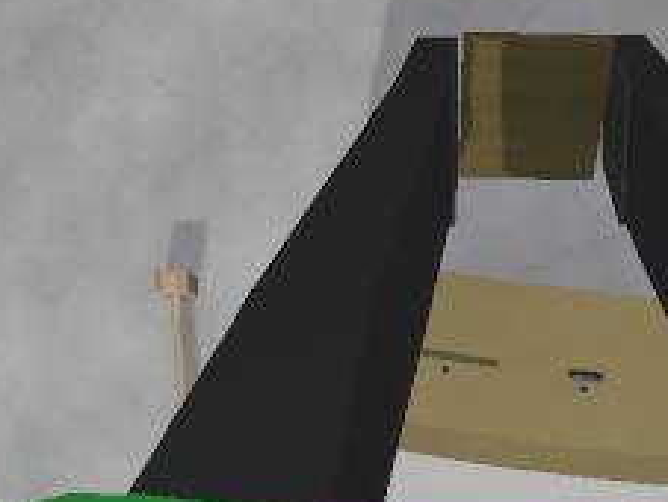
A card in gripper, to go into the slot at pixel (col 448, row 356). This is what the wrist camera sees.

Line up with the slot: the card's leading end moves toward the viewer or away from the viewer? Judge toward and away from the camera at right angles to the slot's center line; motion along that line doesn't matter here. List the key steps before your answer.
Leading end at (525, 175), slot at (448, 356)
Gap along the axis ≈ 80.1 mm
Pushed straight in, it lands at (502, 401)
Its miss has a component of 41.8 px toward the viewer
Scale that way ≈ 3.46 px/mm
Offset = 41.8 / 3.46 = 12.1 mm
So: away

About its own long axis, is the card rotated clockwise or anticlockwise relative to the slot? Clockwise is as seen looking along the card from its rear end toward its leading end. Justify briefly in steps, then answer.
Across its leading end, its midline runs from (457, 174) to (592, 176)
Matched to the slot, that would run from (458, 166) to (592, 184)
So it's rolled about 10° anticlockwise
So: anticlockwise

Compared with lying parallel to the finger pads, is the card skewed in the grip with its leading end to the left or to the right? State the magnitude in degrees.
left, 2 deg

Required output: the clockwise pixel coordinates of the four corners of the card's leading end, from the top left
(457, 170), (591, 172), (592, 180), (457, 178)

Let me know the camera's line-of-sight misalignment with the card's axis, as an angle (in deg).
43 deg

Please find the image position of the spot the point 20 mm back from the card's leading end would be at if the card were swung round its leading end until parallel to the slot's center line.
(533, 93)

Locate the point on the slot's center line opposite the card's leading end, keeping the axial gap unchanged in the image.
(454, 124)

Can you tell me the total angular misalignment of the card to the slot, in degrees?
0 deg
